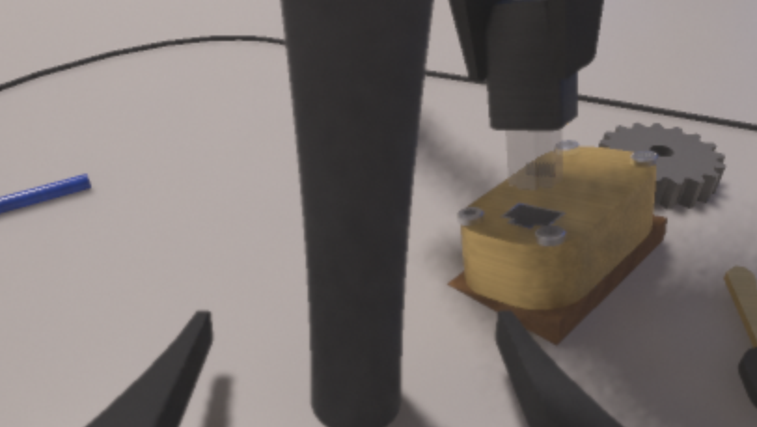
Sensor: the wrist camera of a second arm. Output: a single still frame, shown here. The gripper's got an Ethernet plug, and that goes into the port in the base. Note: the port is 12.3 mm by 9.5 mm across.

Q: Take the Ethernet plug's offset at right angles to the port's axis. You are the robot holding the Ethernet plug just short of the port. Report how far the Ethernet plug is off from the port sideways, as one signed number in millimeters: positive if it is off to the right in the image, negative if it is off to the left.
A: +0.9 mm
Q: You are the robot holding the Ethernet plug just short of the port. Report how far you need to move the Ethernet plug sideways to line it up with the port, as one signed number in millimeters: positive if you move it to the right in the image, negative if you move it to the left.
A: -0.9 mm
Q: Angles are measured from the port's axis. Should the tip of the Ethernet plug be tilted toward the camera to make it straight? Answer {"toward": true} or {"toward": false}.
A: {"toward": false}
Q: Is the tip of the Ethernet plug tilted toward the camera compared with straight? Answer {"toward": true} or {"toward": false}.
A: {"toward": true}
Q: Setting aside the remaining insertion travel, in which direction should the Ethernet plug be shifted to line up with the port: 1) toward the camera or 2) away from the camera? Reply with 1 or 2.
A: 1
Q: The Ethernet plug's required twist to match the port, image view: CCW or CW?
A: CW
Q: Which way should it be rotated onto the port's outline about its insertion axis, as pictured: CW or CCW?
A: CW
